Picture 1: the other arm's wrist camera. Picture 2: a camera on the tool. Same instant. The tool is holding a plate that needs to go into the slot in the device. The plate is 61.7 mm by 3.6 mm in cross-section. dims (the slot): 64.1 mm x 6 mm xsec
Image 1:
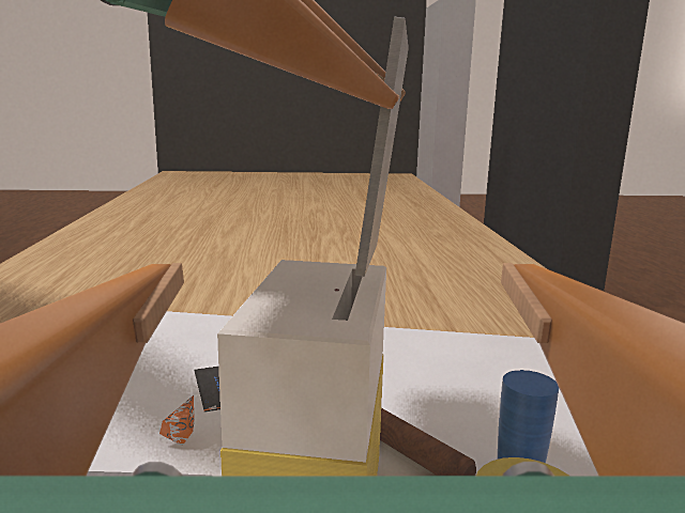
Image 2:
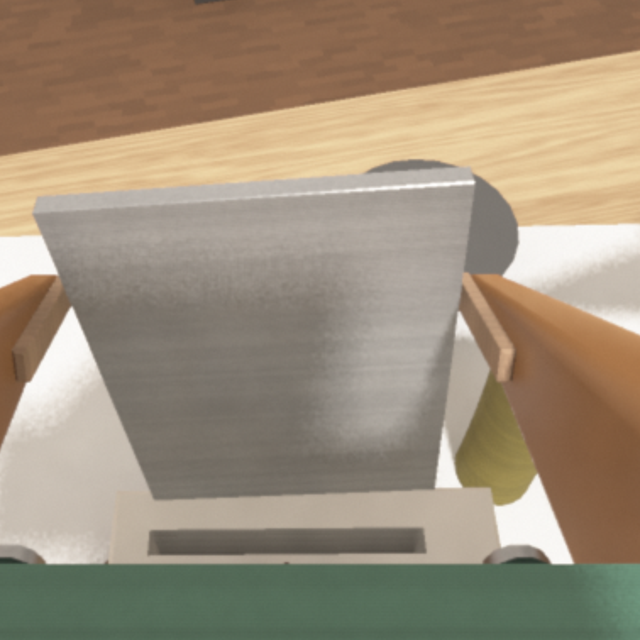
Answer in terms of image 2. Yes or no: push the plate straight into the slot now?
No. Swing the plate's top 4° to the right and 6° toward the viewer, pivoting on its lower end. Move the plate 1 mm to the left and 7 mm toward the viewer. Then push it straight in.
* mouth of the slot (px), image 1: (350, 291)
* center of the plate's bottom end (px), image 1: (367, 258)
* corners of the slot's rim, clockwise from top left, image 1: (352, 268), (364, 269), (347, 320), (331, 319)
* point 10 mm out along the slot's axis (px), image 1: (351, 268)
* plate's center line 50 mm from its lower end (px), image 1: (386, 134)
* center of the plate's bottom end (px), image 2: (292, 488)
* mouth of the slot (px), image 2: (286, 541)
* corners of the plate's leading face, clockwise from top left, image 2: (156, 486), (432, 475), (434, 490), (154, 501)
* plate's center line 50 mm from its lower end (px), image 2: (272, 350)
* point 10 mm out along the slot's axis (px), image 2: (286, 526)
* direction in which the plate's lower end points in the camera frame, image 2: [0.10, 0.69, 0.72]
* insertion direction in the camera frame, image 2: [0.03, 0.61, 0.80]
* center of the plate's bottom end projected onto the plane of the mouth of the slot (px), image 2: (292, 512)
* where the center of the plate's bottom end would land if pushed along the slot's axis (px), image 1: (366, 293)

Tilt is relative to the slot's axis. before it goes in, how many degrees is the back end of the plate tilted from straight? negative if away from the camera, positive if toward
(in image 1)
-3°
